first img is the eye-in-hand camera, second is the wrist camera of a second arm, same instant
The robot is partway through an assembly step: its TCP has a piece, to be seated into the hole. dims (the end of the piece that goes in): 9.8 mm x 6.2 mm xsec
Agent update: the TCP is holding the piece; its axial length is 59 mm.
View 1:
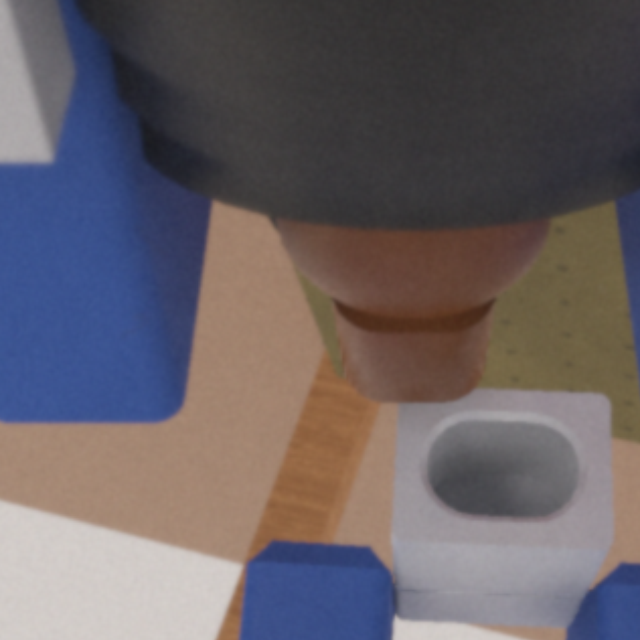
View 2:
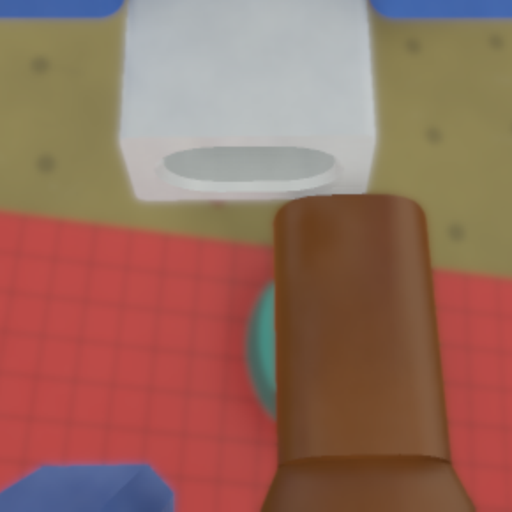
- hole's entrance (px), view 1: [503, 465]
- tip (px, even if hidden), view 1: [413, 361]
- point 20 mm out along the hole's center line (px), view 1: [528, 342]
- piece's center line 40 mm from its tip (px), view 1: [413, 56]
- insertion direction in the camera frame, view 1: [-0.01, 0.46, 0.89]
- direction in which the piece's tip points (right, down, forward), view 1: [0.00, 0.37, 0.93]
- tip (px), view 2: [349, 213]
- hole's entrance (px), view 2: [249, 170]
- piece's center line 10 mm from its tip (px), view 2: [359, 378]
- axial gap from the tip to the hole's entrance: 0.4 mm
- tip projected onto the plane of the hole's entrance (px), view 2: [348, 207]
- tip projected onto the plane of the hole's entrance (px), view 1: [413, 363]

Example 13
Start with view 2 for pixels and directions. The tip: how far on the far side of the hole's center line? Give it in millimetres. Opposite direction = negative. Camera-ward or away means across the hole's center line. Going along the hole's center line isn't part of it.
7.2

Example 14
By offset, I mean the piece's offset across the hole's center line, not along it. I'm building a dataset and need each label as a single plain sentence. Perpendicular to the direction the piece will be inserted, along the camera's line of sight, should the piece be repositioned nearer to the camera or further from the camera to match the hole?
It should be repositioned nearer to the camera.

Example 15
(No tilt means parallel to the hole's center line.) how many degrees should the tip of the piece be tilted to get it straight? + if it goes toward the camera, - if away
+5.2°

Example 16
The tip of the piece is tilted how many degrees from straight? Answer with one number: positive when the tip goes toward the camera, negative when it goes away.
-5.2°

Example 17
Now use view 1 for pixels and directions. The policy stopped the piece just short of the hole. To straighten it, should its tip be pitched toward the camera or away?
Its tip should be pitched toward the camera.
